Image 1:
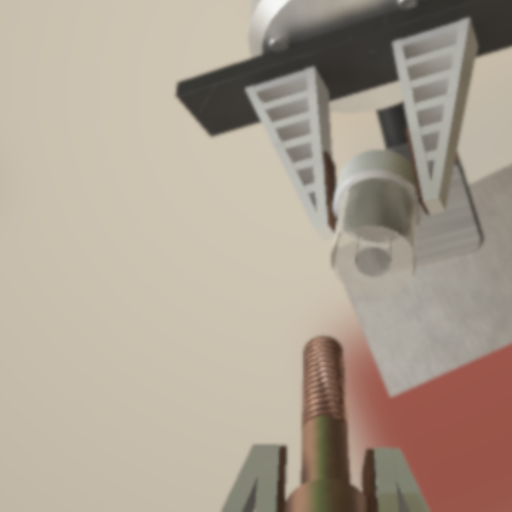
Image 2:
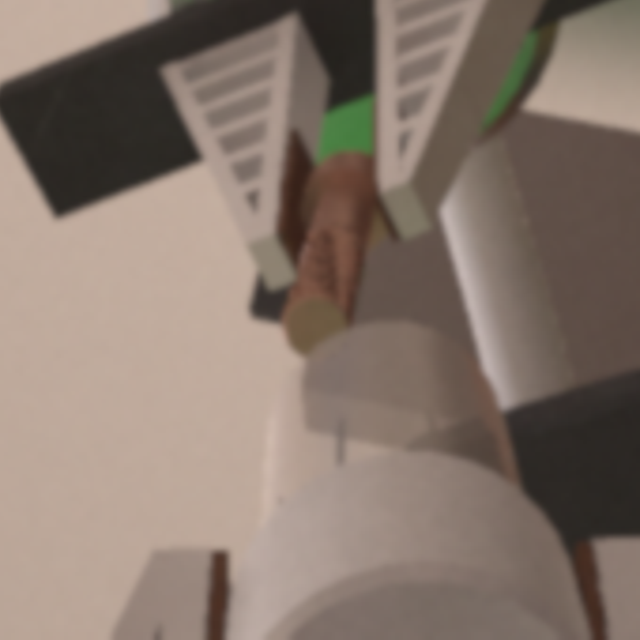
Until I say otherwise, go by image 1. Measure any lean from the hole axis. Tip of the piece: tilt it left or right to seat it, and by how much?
Right by 8°
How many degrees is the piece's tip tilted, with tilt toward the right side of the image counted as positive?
-8°
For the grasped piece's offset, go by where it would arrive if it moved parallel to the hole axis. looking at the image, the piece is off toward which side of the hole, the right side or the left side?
the left side
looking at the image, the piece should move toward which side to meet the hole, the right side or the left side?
the right side
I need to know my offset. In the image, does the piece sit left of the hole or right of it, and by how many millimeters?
Left of it, 6.3 mm
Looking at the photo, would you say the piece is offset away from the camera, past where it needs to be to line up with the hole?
No
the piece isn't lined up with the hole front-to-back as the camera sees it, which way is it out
forward, toward the camera
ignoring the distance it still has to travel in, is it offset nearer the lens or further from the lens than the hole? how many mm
nearer the lens, 2.5 mm
